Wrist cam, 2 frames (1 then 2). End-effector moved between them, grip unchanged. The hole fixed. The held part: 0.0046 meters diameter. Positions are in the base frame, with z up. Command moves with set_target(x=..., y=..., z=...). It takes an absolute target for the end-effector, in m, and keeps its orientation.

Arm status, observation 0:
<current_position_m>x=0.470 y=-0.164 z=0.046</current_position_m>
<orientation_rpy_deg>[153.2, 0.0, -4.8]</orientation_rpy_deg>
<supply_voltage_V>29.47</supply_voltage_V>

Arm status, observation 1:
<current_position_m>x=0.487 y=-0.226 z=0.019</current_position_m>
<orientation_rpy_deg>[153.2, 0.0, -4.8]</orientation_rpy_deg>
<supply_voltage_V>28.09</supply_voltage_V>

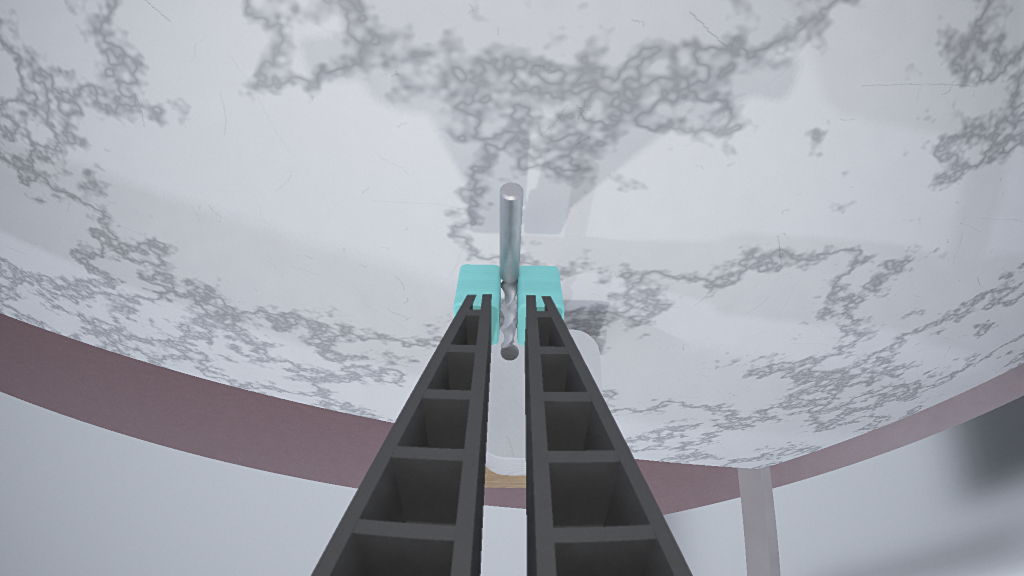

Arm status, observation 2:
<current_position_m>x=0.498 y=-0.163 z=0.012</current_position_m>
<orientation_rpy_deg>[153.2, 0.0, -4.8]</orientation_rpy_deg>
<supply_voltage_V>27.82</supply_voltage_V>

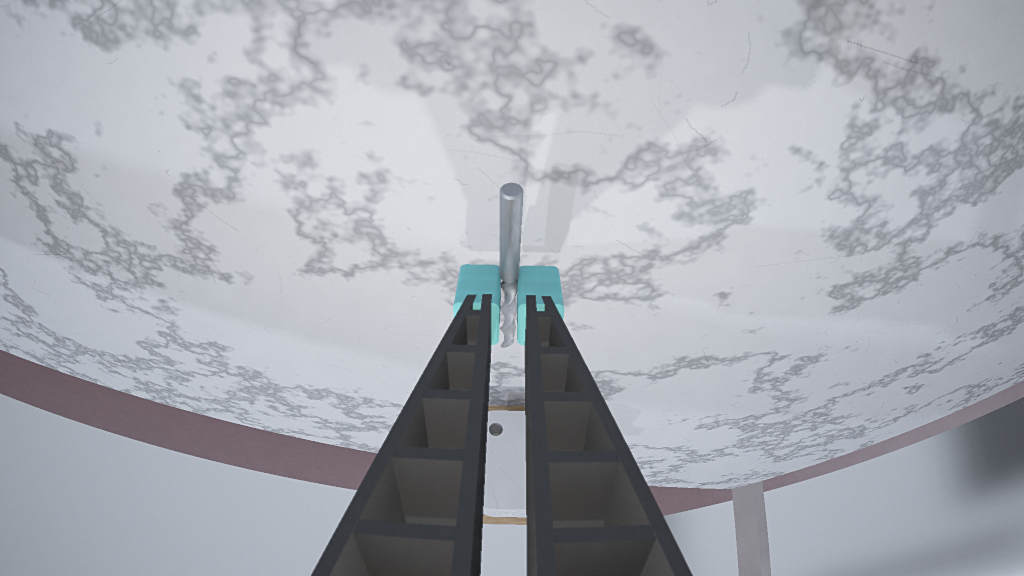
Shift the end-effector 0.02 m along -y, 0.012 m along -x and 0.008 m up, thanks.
set_target(x=0.486, y=-0.183, z=0.020)
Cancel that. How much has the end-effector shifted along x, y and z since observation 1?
x=0.011 y=0.063 z=-0.007
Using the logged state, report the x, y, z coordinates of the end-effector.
x=0.498 y=-0.163 z=0.012
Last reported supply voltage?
27.82 V
